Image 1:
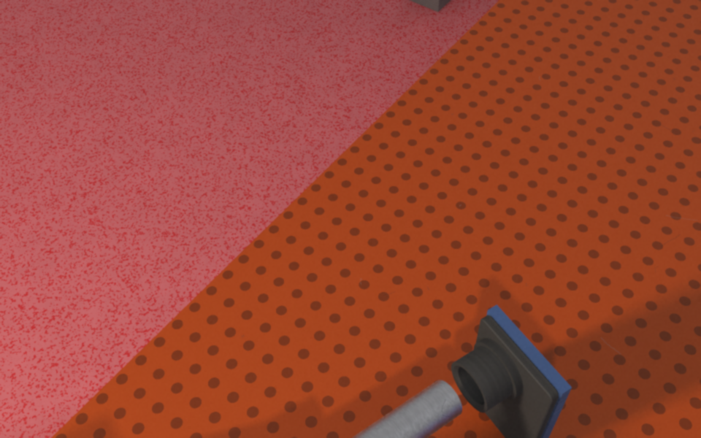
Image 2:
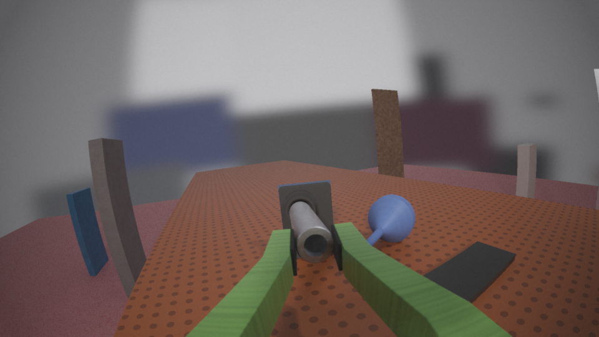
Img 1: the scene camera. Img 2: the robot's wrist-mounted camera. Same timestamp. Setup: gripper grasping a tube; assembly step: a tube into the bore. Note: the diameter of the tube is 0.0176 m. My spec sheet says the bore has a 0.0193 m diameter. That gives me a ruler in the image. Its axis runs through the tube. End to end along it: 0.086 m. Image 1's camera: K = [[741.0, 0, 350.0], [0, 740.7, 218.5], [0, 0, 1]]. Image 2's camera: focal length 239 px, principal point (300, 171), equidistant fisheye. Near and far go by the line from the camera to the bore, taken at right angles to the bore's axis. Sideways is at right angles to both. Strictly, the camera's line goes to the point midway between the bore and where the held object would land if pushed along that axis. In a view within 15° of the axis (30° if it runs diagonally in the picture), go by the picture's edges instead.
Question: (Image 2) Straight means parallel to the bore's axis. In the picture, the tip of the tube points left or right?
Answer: left
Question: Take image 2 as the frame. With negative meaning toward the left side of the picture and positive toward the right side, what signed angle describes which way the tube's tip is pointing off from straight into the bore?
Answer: -4°
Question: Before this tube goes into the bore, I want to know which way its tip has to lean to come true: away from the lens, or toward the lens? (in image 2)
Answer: Toward the lens
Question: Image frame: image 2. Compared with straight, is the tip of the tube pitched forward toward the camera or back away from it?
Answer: The tip is pitched back away from the camera.
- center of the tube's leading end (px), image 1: (448, 397)
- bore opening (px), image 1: (468, 387)
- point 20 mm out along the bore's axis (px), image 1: (433, 410)
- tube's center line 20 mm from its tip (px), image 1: (414, 421)
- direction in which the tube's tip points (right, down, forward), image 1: [0.80, -0.40, 0.44]
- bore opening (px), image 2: (300, 211)
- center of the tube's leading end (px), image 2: (300, 212)
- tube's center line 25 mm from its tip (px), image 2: (303, 218)
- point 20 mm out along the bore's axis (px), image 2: (301, 219)
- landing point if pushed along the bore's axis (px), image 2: (300, 208)
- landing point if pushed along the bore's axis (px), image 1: (468, 384)
